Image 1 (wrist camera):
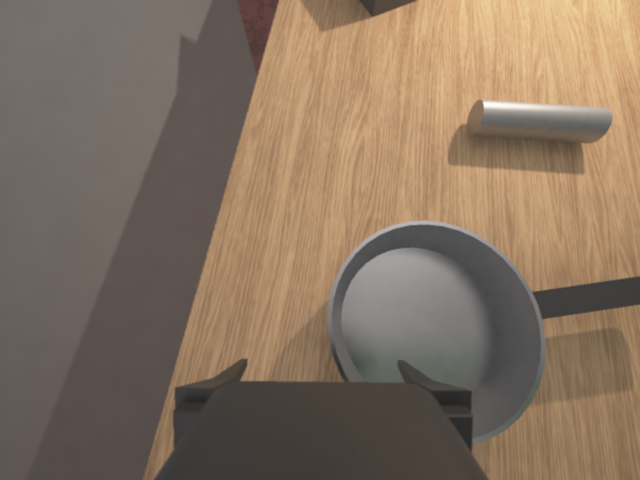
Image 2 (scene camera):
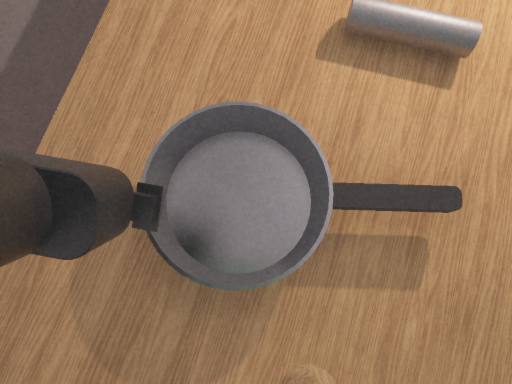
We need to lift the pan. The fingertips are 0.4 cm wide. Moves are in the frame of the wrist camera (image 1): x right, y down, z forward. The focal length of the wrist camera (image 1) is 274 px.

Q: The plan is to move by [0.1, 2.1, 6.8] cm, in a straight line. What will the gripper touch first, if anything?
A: Nothing
